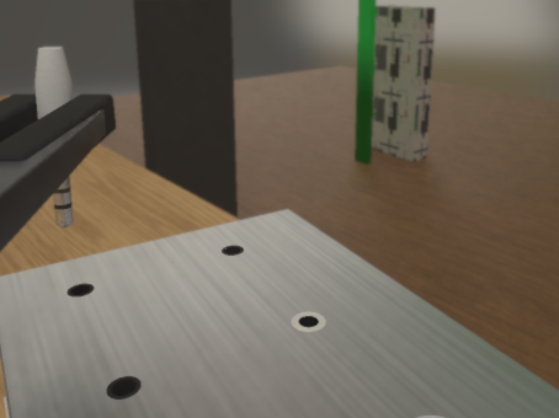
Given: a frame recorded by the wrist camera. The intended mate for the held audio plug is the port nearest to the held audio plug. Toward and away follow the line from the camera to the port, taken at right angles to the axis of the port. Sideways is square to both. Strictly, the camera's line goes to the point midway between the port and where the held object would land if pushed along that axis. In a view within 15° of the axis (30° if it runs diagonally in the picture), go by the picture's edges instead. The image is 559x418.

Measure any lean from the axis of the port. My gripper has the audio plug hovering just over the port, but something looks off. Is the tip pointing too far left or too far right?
Too far left.
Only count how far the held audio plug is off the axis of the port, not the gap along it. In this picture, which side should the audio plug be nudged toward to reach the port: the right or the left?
It should be nudged toward the right.
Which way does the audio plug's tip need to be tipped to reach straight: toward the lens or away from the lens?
Away from the lens, by 3°.
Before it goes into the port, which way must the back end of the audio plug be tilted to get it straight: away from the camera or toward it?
The back end must be tilted 3° toward the camera.
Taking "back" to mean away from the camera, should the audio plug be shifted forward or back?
back
